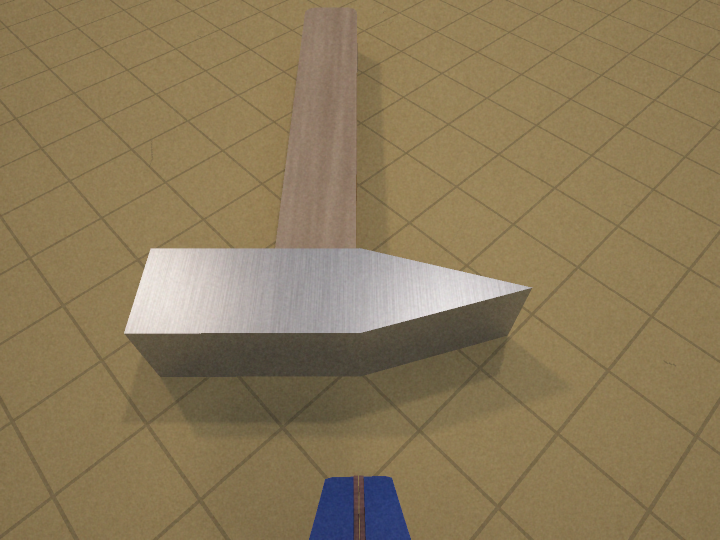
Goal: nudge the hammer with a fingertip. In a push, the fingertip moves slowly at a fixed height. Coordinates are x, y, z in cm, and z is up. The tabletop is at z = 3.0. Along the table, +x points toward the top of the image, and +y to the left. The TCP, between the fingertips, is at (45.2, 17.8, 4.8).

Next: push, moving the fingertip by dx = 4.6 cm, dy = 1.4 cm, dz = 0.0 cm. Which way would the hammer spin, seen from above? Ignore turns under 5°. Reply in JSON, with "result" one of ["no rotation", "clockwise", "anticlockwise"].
{"result": "no rotation"}

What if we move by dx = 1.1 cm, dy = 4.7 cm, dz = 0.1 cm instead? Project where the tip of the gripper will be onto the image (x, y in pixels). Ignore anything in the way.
(160, 432)

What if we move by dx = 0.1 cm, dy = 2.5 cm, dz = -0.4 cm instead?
(250, 481)

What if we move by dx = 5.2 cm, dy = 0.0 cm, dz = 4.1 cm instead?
(358, 188)
